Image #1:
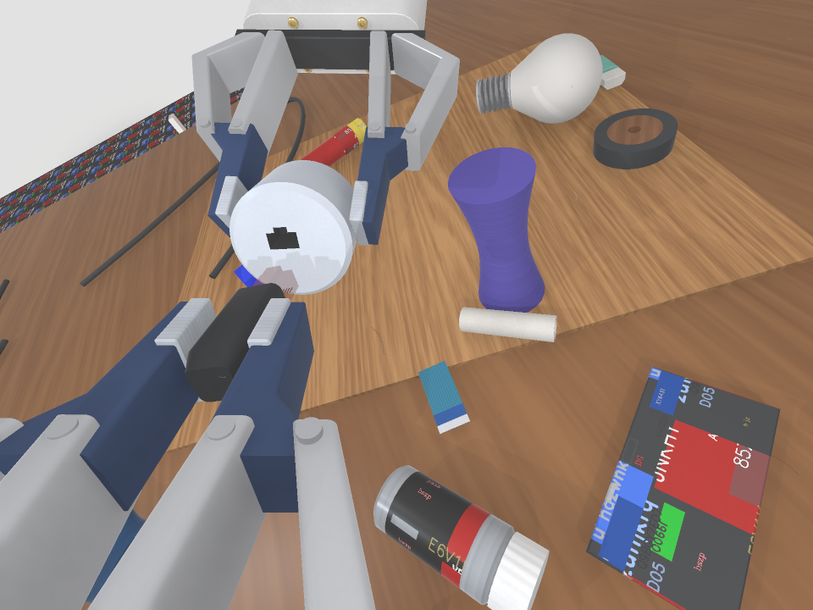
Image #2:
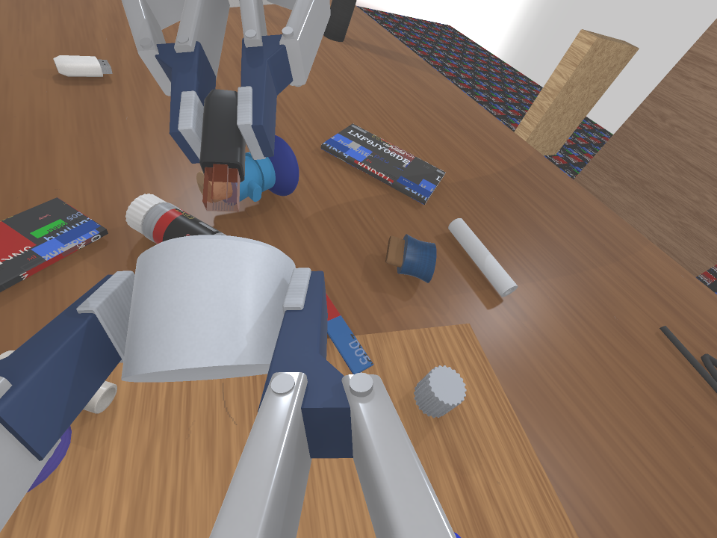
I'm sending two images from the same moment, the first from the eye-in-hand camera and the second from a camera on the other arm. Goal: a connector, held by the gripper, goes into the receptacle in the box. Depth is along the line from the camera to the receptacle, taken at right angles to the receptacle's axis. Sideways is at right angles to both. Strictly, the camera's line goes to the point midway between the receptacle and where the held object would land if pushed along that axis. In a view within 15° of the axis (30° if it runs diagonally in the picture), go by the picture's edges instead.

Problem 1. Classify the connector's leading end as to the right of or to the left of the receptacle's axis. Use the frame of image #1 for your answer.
right

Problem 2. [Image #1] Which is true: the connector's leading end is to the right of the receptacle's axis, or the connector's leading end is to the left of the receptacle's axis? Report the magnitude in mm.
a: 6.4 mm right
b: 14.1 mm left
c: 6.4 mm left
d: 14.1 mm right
a

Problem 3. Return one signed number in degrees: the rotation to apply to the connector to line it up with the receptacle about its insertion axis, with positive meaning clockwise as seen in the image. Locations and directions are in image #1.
9

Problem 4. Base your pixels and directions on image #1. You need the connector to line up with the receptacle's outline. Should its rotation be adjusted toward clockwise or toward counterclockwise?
It should be adjusted toward clockwise.

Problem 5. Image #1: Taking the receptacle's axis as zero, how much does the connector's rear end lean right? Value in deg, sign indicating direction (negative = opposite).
-1

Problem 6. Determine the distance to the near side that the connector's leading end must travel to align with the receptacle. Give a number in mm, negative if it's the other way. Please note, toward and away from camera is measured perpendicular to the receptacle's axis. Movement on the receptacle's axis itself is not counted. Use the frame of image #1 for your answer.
0.6

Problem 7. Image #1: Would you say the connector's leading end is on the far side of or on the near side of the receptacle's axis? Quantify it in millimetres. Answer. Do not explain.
far side, 0.6 mm
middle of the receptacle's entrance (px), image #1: (282, 240)
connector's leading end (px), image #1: (279, 280)
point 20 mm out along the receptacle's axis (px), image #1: (266, 264)
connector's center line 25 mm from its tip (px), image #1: (253, 322)
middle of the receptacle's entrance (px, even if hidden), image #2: (227, 260)
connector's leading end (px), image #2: (221, 207)
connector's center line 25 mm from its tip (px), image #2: (224, 151)
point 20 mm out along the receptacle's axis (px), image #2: (229, 207)
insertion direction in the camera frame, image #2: [0.10, 0.94, -0.34]
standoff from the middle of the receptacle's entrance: 23.3 mm
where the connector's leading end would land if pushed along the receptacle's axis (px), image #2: (218, 266)
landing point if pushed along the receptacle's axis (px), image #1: (296, 251)

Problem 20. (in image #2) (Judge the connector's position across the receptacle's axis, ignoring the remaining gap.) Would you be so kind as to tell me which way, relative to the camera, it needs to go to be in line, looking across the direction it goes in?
Toward the camera

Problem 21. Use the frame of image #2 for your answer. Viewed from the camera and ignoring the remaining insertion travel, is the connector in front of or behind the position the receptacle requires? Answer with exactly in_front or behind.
behind
